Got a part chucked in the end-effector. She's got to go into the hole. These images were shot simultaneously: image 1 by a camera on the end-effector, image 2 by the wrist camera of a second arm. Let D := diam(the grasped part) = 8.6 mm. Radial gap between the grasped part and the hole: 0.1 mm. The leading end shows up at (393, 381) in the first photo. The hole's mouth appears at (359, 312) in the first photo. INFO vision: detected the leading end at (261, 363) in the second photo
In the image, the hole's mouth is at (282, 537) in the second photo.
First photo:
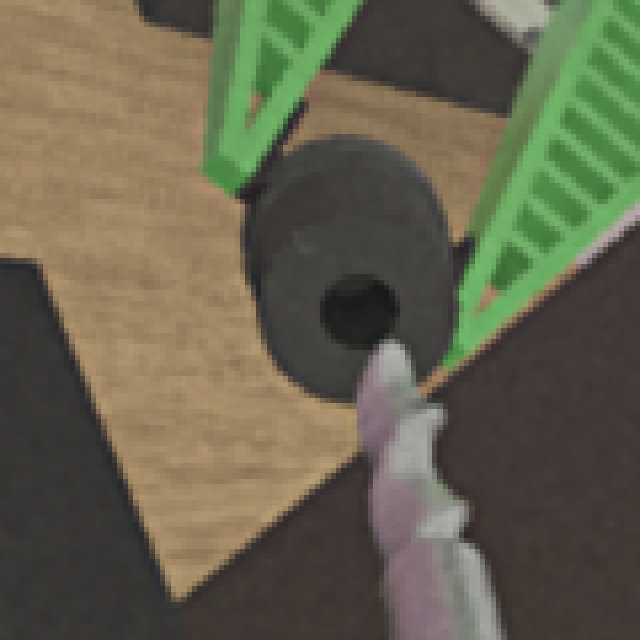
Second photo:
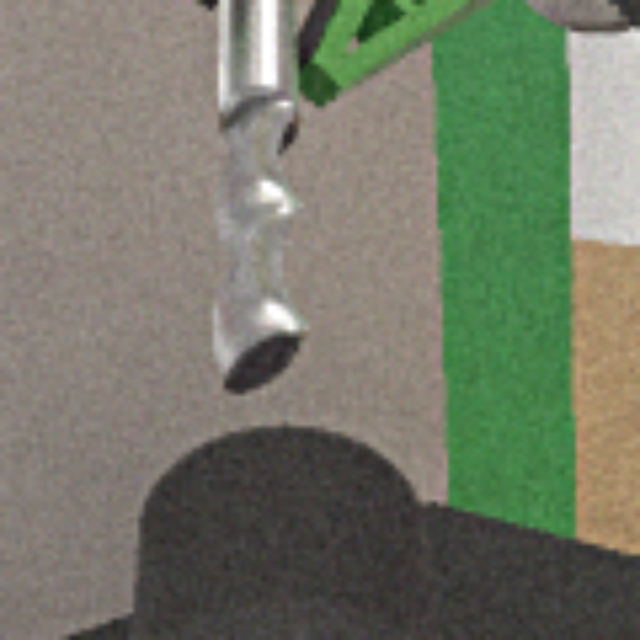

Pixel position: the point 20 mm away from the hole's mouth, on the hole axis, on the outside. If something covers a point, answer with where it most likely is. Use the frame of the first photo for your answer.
(372, 374)
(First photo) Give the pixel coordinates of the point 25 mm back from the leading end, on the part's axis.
(414, 481)
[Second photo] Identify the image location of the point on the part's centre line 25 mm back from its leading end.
(260, 218)
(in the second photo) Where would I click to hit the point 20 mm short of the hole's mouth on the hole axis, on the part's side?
(279, 389)
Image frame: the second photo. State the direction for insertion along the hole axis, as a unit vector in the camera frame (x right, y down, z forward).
[0.05, 0.61, -0.79]
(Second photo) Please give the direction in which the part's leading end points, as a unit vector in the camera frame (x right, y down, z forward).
[0.05, 0.60, -0.80]
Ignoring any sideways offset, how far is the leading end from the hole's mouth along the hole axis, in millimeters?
22.2 mm
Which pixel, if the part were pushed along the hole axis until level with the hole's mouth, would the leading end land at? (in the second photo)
(263, 524)
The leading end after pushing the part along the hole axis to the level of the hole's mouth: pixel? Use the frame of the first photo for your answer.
(377, 311)
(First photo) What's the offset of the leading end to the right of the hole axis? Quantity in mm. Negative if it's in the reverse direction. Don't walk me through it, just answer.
2.0
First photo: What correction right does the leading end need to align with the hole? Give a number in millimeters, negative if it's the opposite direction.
-2.0
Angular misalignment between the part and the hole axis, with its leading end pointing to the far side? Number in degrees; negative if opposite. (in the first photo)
0
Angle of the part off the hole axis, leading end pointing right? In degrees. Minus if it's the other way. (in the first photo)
0
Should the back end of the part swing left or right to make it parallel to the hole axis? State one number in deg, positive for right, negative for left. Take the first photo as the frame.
0
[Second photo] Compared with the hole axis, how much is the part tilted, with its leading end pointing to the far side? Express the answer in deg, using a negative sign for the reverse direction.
-1
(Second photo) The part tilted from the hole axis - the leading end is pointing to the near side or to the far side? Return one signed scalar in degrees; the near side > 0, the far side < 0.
1
